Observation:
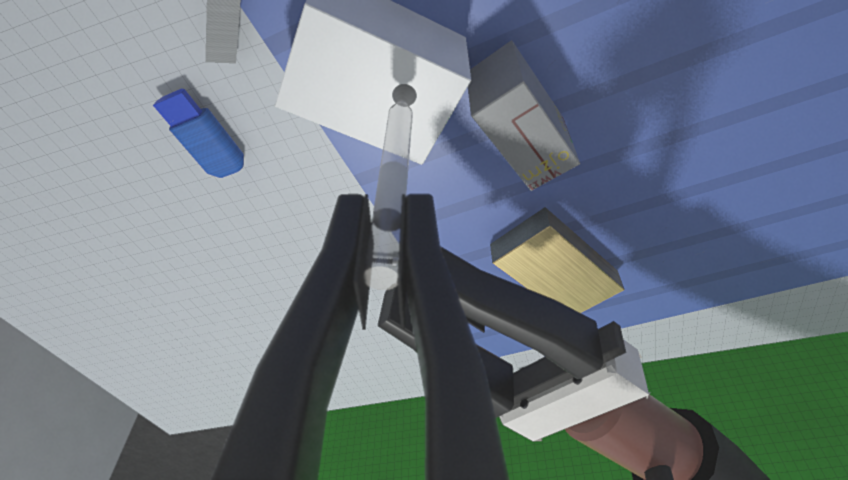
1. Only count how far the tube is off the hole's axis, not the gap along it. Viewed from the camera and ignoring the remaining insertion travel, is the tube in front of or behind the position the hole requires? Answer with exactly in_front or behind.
in_front

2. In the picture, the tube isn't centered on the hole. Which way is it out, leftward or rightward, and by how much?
Leftward, 0.8 mm

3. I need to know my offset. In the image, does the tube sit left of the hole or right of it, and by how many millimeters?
Left of it, 0.8 mm

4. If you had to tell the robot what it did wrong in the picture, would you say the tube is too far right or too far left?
I'd say it's too far left.
